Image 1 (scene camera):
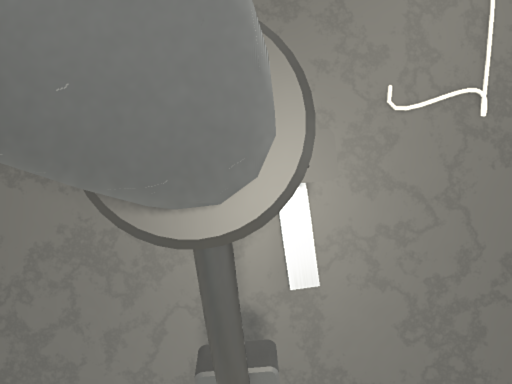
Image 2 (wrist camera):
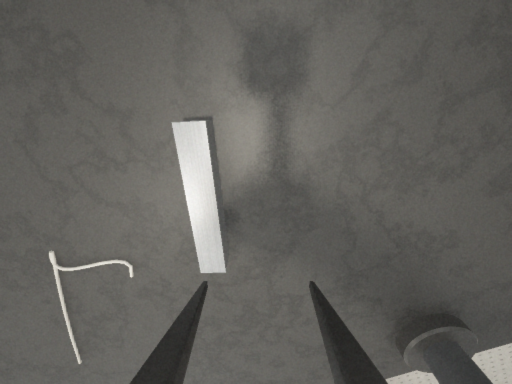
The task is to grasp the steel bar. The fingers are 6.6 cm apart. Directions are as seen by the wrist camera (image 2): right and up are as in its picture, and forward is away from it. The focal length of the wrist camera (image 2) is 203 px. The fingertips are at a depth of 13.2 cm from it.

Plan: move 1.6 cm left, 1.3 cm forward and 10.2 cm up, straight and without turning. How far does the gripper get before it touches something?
All the way

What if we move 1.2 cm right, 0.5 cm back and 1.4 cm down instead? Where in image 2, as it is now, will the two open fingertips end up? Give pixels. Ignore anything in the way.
(225, 310) and (331, 311)

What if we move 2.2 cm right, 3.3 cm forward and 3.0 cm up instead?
(243, 228) and (325, 228)

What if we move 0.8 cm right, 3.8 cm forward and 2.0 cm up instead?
(227, 239) and (306, 239)
